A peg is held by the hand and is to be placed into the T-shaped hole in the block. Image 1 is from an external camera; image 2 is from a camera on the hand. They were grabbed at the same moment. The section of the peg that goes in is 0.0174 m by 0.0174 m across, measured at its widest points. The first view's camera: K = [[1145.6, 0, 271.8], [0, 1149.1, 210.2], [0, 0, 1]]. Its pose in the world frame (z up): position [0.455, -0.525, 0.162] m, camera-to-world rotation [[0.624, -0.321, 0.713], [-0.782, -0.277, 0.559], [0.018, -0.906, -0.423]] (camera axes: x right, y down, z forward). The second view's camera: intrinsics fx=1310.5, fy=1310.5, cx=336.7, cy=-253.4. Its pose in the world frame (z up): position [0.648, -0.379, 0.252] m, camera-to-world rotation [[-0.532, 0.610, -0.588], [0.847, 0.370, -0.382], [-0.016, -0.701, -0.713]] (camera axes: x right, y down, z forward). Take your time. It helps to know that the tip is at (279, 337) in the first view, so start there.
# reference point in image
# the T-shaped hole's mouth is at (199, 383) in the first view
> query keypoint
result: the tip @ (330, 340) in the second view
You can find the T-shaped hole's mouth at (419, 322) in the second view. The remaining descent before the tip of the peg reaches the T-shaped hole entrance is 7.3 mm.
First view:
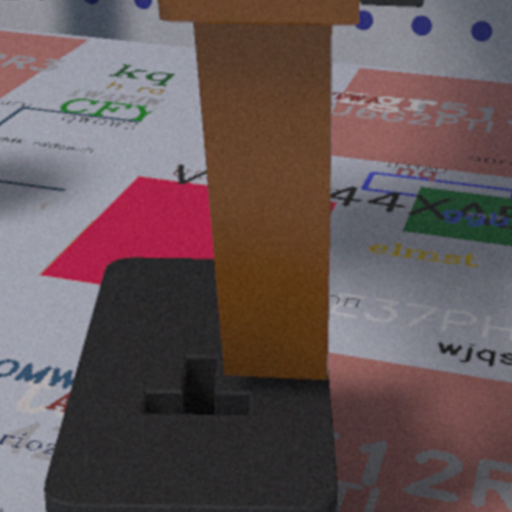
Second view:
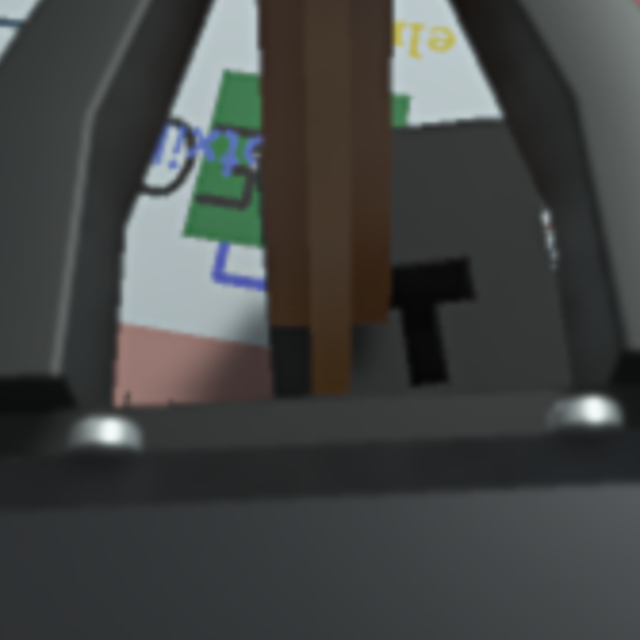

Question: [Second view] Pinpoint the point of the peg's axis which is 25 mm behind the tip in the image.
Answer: (328, 211)
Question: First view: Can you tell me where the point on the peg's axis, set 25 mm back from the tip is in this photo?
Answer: (276, 235)
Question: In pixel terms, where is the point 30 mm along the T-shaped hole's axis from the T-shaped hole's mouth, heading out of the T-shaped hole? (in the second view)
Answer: (426, 235)
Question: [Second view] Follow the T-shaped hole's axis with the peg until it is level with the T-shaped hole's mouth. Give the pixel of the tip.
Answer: (331, 358)
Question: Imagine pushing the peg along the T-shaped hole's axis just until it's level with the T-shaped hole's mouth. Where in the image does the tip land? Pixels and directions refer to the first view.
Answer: (278, 373)
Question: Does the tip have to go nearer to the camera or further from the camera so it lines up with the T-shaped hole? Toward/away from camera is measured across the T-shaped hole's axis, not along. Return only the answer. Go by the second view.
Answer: further
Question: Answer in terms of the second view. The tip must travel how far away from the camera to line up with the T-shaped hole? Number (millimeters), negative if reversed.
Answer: +5.6
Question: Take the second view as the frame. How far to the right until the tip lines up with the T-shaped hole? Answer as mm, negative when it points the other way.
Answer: +13.1
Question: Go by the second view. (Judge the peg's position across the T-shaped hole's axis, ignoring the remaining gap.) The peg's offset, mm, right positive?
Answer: -13.1 mm
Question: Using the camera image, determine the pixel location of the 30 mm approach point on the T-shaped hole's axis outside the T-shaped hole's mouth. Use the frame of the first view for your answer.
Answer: (197, 227)
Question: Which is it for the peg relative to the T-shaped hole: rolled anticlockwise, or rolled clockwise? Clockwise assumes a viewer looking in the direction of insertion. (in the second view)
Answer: clockwise
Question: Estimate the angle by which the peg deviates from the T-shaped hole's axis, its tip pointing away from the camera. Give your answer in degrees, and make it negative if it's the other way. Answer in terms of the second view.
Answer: -19
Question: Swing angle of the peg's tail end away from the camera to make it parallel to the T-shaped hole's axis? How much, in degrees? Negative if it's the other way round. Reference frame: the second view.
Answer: -19
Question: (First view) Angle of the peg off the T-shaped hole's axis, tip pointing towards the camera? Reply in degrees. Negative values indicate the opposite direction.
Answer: -19
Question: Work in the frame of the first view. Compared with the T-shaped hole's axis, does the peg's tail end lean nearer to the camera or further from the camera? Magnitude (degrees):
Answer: 19 deg nearer
